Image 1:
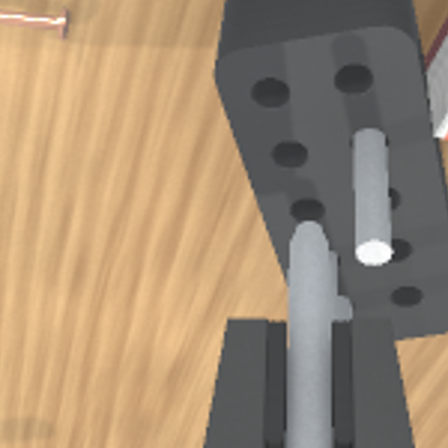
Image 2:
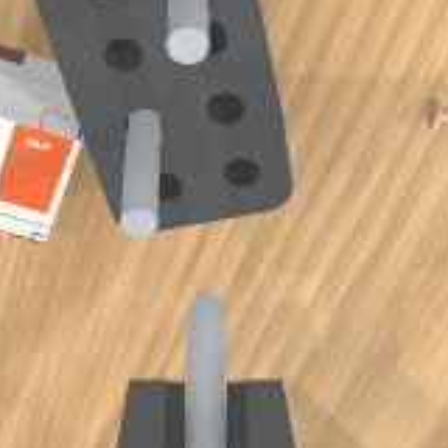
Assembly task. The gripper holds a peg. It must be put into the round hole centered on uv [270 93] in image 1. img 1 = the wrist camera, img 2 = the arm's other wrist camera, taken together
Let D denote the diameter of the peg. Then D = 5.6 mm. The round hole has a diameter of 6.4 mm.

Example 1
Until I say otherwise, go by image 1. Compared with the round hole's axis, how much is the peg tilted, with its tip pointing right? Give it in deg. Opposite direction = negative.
-1

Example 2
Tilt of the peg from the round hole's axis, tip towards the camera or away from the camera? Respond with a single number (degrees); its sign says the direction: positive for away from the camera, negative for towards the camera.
+1

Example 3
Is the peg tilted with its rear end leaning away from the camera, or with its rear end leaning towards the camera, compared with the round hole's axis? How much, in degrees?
1° towards

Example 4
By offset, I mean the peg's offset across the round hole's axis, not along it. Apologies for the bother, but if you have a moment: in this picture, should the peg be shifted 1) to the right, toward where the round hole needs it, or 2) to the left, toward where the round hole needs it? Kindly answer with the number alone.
2

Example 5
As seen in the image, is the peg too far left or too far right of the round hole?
Too far right

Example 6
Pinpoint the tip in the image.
[309, 230]

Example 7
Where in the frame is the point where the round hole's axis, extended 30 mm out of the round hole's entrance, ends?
[261, 224]

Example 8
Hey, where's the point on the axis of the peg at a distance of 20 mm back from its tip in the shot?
[309, 340]

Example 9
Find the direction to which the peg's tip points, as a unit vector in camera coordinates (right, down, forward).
[0.00, -0.58, 0.82]

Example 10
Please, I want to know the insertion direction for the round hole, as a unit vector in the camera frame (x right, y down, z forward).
[0.02, -0.58, 0.81]

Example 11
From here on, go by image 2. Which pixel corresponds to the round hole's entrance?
[241, 173]

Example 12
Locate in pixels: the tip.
[205, 298]

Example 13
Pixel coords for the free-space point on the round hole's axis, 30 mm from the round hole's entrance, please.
[250, 293]

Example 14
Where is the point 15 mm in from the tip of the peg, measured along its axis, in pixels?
[205, 374]

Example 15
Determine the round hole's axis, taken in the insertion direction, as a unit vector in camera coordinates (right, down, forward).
[-0.02, -0.57, 0.82]

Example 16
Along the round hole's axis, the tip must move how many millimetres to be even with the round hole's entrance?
31 mm

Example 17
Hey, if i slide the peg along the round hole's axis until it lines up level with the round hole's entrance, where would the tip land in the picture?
[202, 173]

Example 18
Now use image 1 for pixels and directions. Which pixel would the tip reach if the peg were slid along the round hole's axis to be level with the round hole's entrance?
[312, 94]
